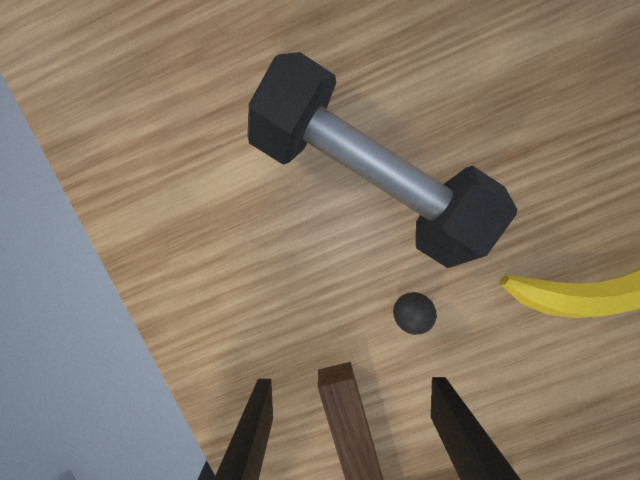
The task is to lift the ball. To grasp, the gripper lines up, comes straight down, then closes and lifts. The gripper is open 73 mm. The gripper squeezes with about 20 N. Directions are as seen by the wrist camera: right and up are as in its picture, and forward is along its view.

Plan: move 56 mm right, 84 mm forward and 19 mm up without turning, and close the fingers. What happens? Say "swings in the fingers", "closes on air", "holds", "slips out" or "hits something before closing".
holds

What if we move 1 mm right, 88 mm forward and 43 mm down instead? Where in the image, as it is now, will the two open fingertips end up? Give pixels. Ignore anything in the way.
(292, 392) and (389, 392)

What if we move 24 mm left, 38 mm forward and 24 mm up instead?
(241, 324) and (365, 322)

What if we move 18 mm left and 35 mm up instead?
(233, 324) and (391, 321)
